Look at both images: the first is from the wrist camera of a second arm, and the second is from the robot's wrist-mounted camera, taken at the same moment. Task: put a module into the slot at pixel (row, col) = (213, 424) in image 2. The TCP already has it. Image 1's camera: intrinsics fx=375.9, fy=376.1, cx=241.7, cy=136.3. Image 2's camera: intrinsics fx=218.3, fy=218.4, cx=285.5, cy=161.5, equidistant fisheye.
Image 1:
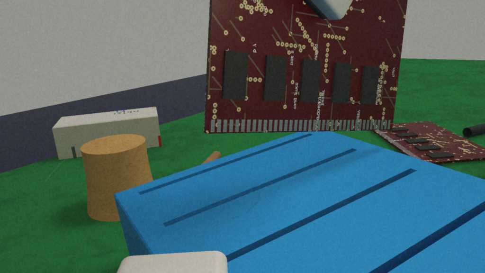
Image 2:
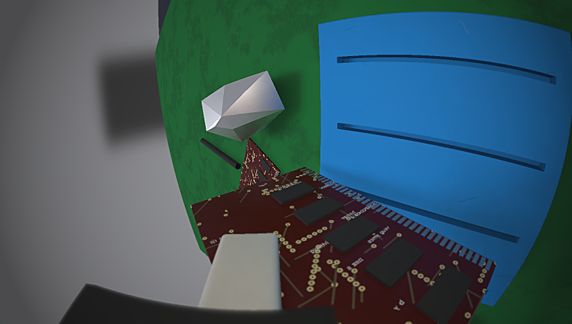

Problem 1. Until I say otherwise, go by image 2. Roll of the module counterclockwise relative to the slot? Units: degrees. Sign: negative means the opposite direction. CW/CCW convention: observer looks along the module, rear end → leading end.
0.0

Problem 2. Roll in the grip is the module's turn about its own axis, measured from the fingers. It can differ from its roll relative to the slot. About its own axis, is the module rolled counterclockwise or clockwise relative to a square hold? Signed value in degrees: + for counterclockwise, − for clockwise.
-0.6

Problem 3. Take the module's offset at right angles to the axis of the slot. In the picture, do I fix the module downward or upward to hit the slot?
Fix it downward in the picture.

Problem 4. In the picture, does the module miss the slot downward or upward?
It misses upward in the picture.

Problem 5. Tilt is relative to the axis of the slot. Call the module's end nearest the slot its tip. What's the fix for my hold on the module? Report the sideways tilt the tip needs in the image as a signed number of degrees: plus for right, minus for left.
-14.5°

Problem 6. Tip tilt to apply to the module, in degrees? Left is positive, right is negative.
+14.5°

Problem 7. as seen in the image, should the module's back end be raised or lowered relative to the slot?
it should be raised.

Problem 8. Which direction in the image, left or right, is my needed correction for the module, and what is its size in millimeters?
Right, 14 mm

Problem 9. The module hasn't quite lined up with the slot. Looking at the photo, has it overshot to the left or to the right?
It has overshot to the left.

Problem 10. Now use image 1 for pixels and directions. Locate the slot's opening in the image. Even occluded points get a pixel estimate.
x=272, y=181

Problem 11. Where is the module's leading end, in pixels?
x=312, y=131

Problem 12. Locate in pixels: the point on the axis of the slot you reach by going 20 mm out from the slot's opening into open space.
x=267, y=128

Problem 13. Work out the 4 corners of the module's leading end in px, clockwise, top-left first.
x=209, y=132, x=385, y=129, x=389, y=130, x=211, y=133

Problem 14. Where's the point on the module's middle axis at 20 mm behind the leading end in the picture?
x=317, y=71

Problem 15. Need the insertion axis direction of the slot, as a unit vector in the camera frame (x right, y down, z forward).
[0.12, 0.93, 0.34]

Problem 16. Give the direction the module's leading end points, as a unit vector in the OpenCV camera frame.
[-0.06, 0.99, 0.14]

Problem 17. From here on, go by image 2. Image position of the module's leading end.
x=379, y=205

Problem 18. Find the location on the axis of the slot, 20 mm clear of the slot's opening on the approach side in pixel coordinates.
x=410, y=242

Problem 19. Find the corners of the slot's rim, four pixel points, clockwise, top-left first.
x=336, y=183, x=517, y=236, x=514, y=243, x=336, y=188

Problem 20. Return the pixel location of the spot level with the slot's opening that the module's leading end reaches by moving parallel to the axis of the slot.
x=395, y=187

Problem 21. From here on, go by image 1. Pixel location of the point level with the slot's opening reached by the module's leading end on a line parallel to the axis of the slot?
x=315, y=176

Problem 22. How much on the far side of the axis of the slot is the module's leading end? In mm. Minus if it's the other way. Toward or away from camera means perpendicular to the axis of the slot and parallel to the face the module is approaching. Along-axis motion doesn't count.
2

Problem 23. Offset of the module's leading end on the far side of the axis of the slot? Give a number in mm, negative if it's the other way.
2
